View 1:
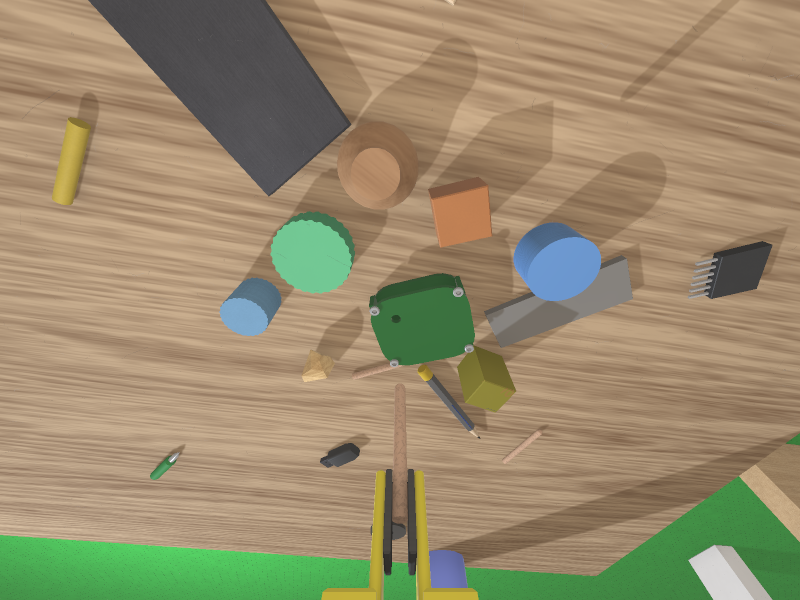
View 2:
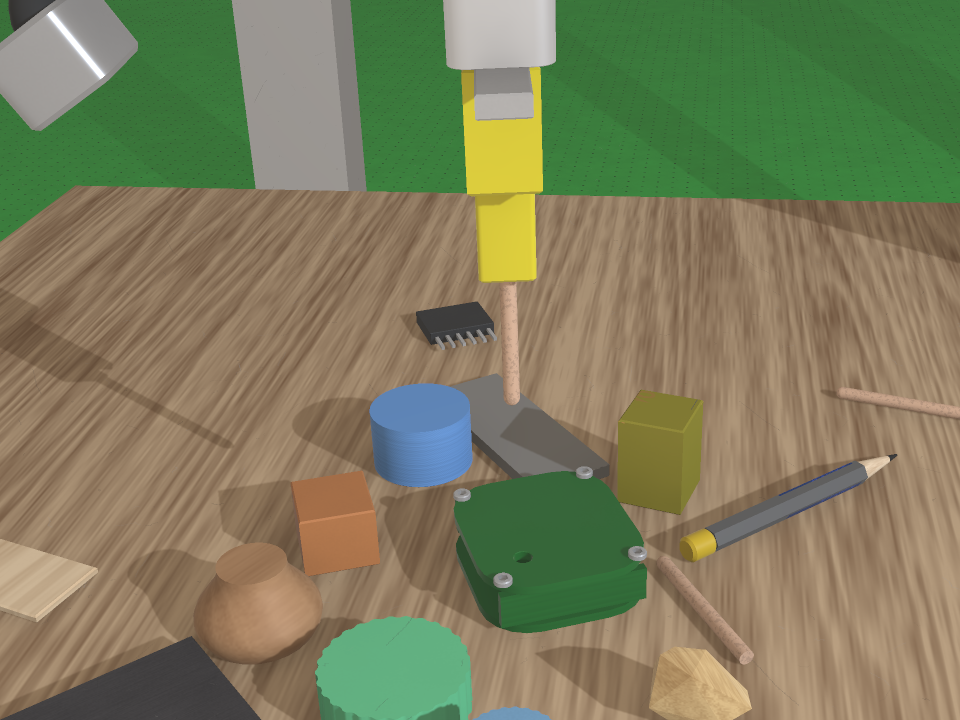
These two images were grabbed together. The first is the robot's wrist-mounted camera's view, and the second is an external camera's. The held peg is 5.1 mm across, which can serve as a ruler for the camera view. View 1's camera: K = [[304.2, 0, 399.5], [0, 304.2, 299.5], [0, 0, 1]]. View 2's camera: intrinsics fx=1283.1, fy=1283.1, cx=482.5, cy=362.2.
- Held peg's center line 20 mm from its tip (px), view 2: [510, 346]
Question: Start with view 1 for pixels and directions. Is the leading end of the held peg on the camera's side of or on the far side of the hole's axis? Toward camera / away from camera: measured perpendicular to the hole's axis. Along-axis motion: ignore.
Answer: Camera's side
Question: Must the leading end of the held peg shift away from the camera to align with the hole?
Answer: Yes
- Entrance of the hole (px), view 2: [522, 557]
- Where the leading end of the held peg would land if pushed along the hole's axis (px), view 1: [399, 316]
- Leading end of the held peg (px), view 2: [512, 404]
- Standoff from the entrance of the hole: 0.0561 m
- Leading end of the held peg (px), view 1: [399, 384]
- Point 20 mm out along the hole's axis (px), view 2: [521, 506]
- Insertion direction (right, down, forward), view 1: [0.00, -0.53, 0.85]
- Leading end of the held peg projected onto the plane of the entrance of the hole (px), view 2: [517, 552]
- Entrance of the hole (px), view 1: [396, 319]
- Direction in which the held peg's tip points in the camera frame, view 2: [0.04, 0.89, 0.46]
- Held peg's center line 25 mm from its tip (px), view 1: [399, 432]
